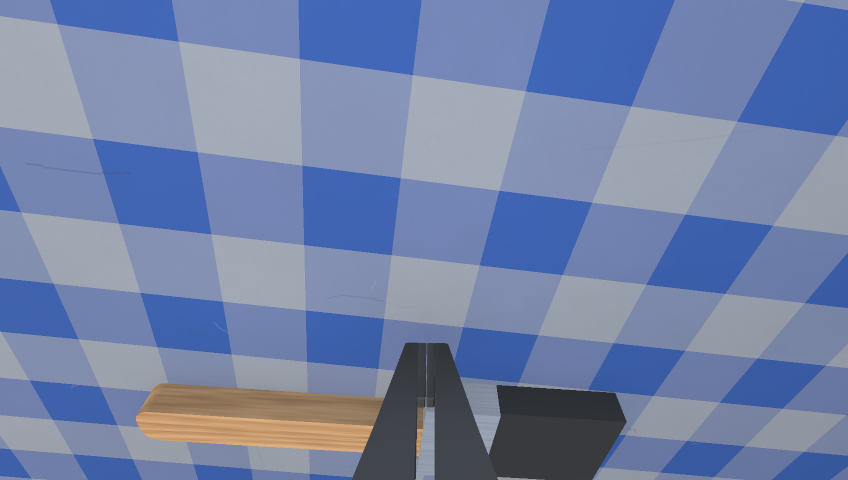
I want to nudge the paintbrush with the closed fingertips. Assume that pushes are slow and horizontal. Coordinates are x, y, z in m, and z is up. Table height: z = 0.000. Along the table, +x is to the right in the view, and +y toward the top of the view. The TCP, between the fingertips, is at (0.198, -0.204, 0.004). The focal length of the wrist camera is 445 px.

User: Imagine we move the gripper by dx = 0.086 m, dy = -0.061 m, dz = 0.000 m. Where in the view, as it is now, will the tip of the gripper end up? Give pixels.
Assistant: (637, 451)

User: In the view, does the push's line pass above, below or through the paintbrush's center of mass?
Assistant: Above it

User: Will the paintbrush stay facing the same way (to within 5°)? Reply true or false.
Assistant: false

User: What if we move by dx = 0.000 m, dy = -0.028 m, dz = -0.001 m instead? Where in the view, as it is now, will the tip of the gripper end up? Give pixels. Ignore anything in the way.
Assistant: (426, 395)
